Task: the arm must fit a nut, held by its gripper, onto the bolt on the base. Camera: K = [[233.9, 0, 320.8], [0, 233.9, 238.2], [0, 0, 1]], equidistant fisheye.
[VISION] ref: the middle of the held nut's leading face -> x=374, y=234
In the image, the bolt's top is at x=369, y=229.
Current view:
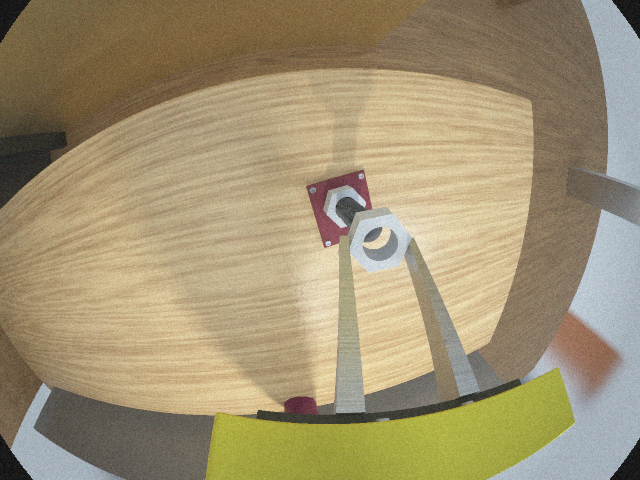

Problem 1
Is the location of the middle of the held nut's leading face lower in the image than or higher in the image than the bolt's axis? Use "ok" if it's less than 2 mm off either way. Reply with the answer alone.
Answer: ok
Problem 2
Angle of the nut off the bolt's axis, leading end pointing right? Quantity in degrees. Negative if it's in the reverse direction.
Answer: 10
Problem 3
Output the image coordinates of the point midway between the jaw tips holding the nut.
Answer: x=376, y=241
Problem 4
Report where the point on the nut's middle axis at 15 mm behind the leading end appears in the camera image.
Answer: x=379, y=241
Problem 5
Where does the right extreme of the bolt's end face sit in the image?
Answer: x=381, y=228
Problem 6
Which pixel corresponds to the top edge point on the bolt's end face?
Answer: x=370, y=216
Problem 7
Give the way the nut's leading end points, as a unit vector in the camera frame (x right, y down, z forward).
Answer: [0.01, -0.36, 0.93]
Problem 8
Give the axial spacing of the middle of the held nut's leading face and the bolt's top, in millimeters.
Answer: 10.9
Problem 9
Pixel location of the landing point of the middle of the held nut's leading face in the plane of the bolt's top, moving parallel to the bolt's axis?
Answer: x=369, y=229
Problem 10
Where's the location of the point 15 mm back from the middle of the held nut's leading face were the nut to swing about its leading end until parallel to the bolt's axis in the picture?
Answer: x=382, y=241
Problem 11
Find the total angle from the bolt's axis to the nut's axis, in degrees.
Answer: 11
